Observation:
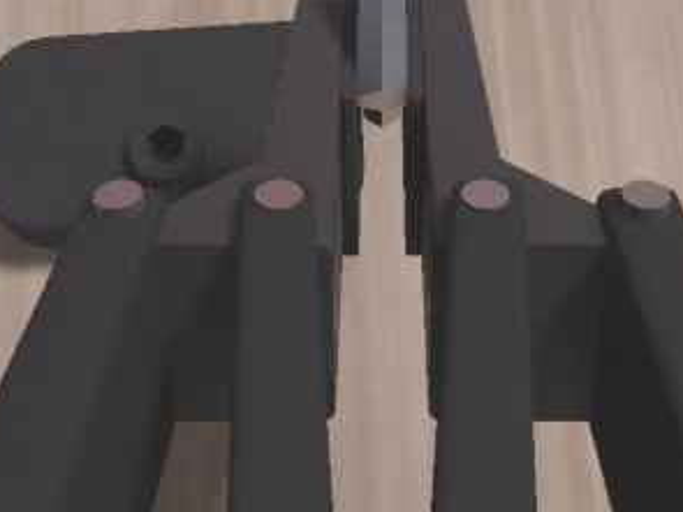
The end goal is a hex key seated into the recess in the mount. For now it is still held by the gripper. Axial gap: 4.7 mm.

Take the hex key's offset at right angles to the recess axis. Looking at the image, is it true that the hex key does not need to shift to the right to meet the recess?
Yes

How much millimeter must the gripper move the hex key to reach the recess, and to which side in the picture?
33.7 mm to the left

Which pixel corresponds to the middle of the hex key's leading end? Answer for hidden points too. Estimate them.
[382, 109]

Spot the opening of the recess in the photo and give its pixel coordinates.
[165, 143]

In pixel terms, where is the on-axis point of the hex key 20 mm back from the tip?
[382, 60]

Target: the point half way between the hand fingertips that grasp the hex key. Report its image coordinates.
[382, 36]

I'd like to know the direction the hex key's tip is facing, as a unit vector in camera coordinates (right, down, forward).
[0.00, 0.41, 0.91]

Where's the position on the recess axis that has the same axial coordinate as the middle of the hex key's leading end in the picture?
[161, 133]

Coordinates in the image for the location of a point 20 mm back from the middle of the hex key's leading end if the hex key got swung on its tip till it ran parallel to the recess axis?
[382, 60]

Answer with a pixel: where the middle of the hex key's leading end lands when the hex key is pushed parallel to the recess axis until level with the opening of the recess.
[382, 120]

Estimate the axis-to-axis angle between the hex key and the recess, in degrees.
0
